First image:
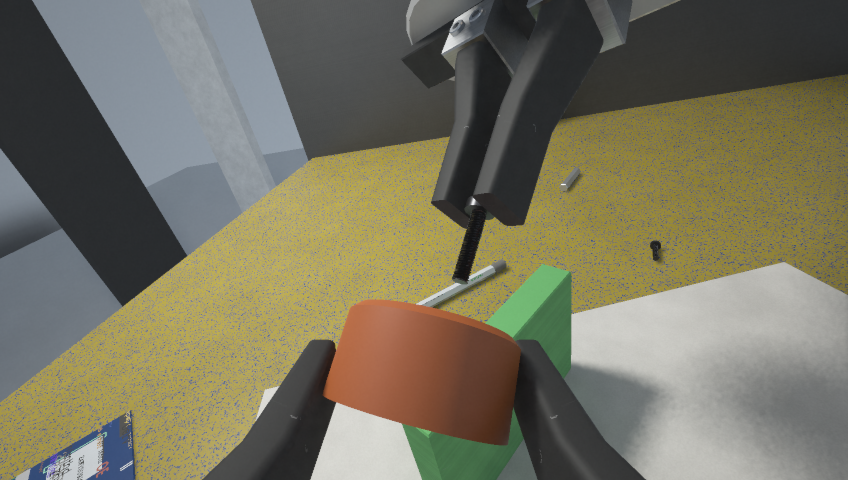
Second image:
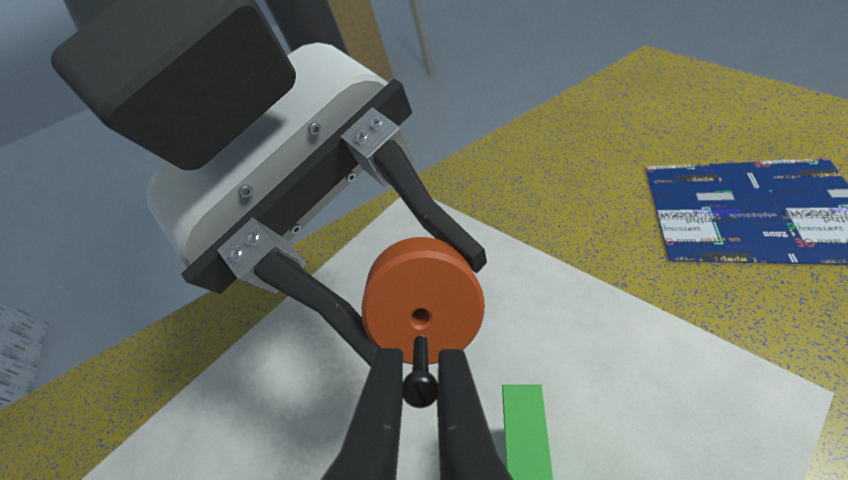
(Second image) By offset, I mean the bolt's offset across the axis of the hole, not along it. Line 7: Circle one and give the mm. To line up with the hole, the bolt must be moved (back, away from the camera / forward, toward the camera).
Forward, toward the camera, 1.1 mm
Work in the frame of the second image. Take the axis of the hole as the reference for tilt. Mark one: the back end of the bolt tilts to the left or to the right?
left
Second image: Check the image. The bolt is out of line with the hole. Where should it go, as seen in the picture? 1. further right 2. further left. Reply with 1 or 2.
1
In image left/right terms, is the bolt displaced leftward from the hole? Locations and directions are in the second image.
Yes
